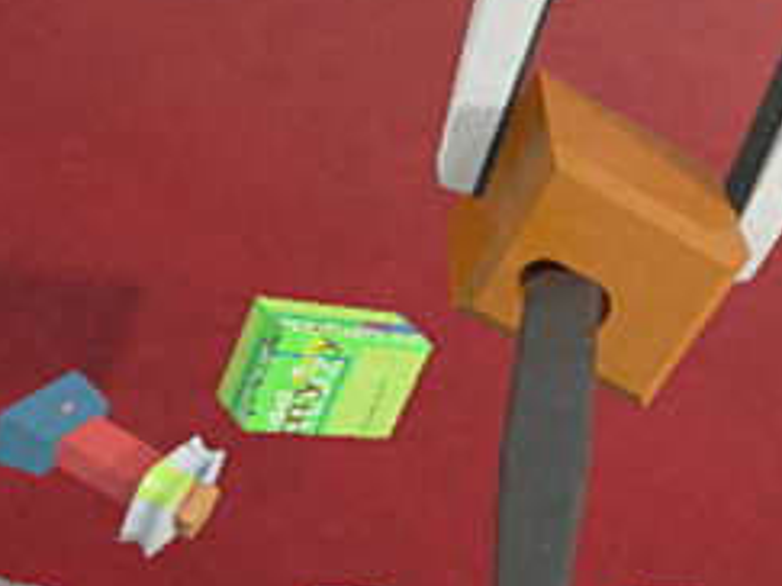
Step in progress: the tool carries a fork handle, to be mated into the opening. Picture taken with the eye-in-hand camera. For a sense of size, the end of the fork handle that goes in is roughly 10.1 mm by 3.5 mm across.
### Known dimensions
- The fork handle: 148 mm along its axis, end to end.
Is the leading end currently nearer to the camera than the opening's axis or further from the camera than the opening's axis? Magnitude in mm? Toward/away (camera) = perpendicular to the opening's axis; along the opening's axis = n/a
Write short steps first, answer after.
Leading end at (563, 279), opening at (563, 296)
Gap along the axis ≈ 6.8 mm
Pushed straight in, it lands at (560, 260)
Its miss has a component of 36.2 px nearer to the camera
Scale that way ≈ 6.64 px/mm
Offset = 36.2 / 6.64 = 5.5 mm
Answer: 5.5 mm nearer
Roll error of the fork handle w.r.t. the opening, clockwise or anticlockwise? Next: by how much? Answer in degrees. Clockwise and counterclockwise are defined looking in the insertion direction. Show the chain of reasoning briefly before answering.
Across its leading end, its midline runs from (541, 278) to (585, 280)
Matched to the opening, that would run from (544, 268) to (582, 290)
So it's rolled about 30° anticlockwise
Answer: 30° anticlockwise
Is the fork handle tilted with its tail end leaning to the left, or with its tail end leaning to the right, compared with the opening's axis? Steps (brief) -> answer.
Leading end at (563, 279)
50 mm back along its center line: (546, 438)
If it were straight, that would be at (591, 456)
The difference has a component of 41.0 px to the left
At about 8.93 px/mm, that's 41.0 / 8.93 = 4.6 mm
Its tail end leans asin(4.6 / 50) = 5° that way, so its leading end points to the right
Answer: left
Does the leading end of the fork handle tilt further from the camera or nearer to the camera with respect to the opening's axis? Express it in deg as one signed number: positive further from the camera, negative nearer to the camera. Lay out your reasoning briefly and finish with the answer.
Leading end at (563, 279)
50 mm back along its center line: (546, 438)
If it were straight, that would be at (591, 456)
The difference has a component of 23.6 px nearer to the camera
At about 7.84 px/mm, that's 23.6 / 7.84 = 3.0 mm
Its tail end leans asin(3.0 / 50) = 3° that way, so its leading end points further from the camera
Answer: +3
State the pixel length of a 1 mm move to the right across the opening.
7.1
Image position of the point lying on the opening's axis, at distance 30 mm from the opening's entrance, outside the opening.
(578, 391)
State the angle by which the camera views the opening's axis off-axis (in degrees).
24
